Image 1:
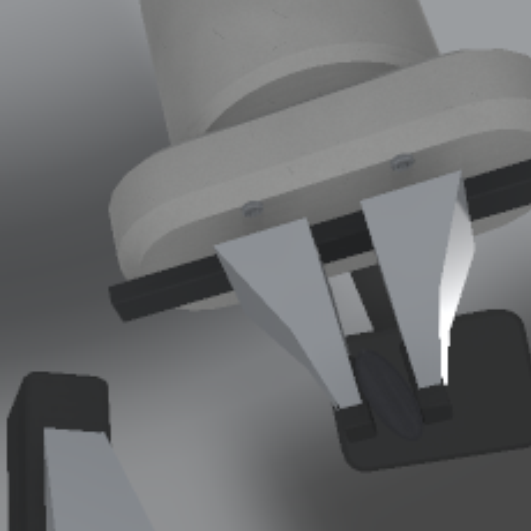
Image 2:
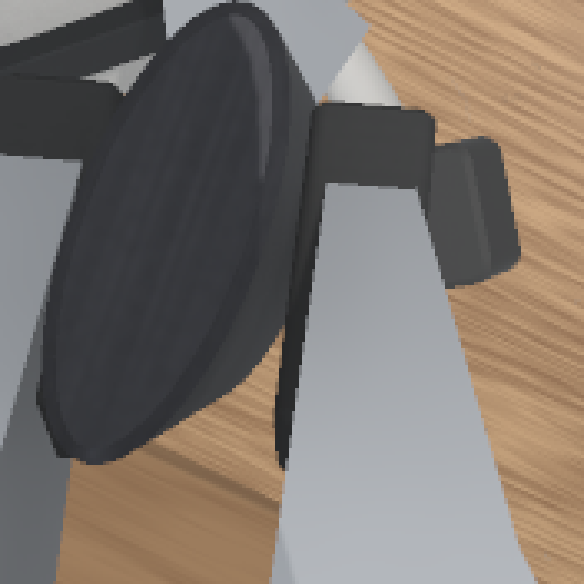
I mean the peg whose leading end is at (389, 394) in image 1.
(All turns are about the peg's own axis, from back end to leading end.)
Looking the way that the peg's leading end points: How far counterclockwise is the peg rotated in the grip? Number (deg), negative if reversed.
-14
